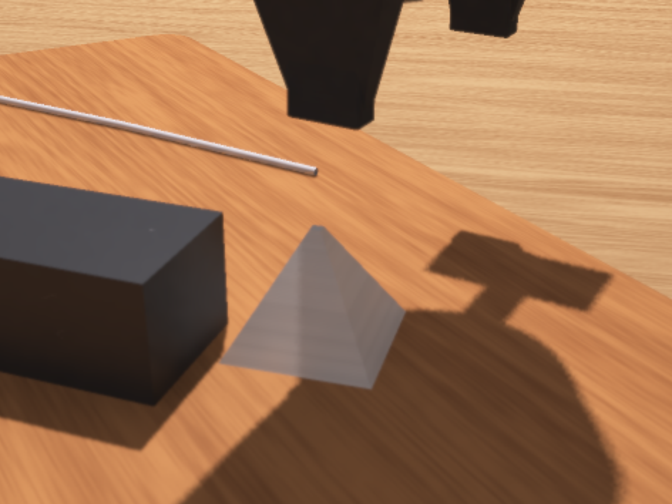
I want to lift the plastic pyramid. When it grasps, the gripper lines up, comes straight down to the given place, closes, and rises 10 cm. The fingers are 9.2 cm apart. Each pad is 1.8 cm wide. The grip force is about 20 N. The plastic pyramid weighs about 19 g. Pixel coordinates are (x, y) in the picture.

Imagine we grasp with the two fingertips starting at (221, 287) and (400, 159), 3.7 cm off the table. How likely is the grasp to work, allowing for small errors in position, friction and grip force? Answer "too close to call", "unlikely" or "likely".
unlikely
